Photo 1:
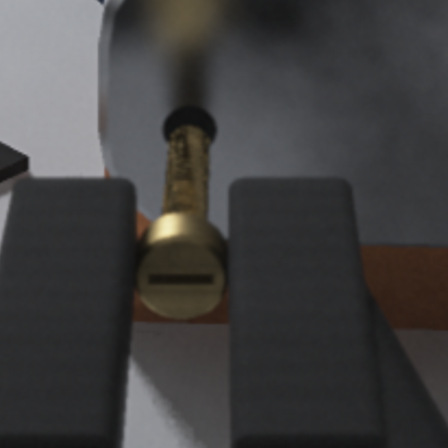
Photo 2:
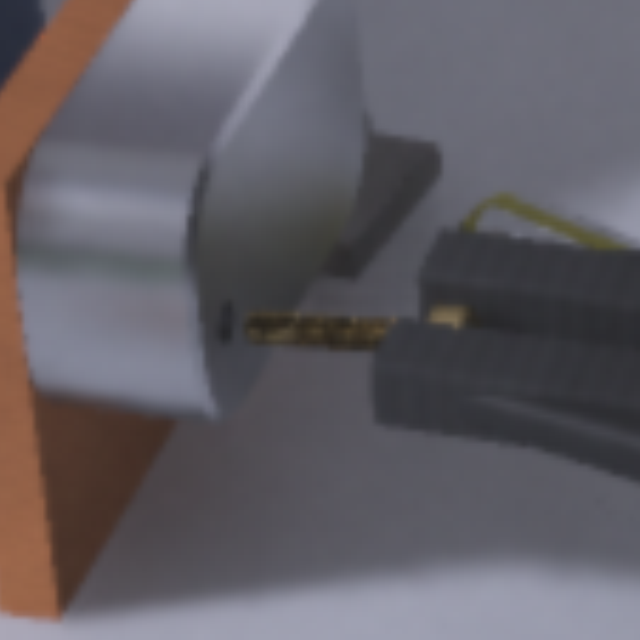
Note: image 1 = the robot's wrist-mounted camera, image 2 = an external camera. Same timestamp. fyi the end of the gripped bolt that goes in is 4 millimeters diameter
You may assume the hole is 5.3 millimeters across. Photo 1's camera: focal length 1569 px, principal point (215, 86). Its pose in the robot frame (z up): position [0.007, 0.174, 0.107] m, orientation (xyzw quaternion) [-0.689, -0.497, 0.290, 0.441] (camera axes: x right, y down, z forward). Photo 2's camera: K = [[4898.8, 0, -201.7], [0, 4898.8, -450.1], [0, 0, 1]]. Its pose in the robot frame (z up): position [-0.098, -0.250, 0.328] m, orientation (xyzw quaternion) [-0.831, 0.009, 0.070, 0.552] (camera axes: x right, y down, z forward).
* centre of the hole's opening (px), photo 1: (189, 130)
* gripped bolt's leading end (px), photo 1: (189, 143)
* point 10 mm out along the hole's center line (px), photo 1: (189, 182)
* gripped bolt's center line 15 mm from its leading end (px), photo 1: (184, 217)
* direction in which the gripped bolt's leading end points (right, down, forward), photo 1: [0.01, -0.38, 0.92]
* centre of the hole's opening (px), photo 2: (226, 324)
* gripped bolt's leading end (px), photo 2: (250, 327)
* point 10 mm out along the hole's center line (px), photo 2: (312, 333)
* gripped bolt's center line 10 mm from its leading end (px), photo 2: (335, 332)
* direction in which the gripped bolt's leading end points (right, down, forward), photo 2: [-0.89, 0.01, 0.45]
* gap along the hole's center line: 2.8 mm
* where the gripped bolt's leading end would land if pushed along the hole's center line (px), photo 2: (226, 324)
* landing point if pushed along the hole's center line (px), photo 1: (189, 130)

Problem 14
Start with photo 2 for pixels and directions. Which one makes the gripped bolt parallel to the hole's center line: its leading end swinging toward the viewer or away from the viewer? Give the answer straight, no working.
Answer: toward

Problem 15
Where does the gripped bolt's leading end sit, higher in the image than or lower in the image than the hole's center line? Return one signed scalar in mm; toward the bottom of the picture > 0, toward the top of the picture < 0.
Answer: 0.0
